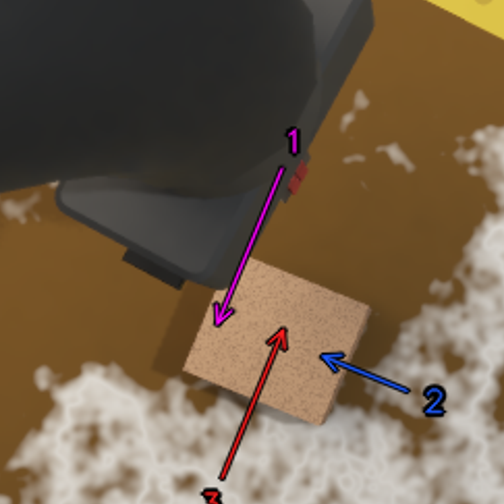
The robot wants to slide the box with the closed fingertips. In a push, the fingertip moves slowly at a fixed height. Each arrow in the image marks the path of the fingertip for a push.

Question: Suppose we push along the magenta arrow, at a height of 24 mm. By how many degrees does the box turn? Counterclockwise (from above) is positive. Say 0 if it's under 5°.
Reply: 40
